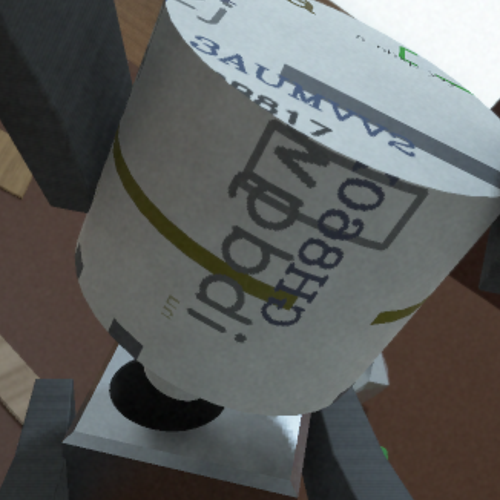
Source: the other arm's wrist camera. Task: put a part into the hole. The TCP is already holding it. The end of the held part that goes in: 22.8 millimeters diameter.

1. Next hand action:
Swing the part's tail end 19° left and 5° away from the camera, pivoting on its leading end. Move the part 1 mm left and 3 mm away from the camera. Then push it straight in.
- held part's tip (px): x=176, y=373
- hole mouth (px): x=168, y=389
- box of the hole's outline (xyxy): [111, 354, 225, 429]
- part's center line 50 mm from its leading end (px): x=308, y=146
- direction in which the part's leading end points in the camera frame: [-0.33, 0.64, 0.69]
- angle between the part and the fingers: 36°
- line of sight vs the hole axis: 49°
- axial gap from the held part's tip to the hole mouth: 7 mm
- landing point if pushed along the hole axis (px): x=174, y=399
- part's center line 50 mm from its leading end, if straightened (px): x=198, y=110
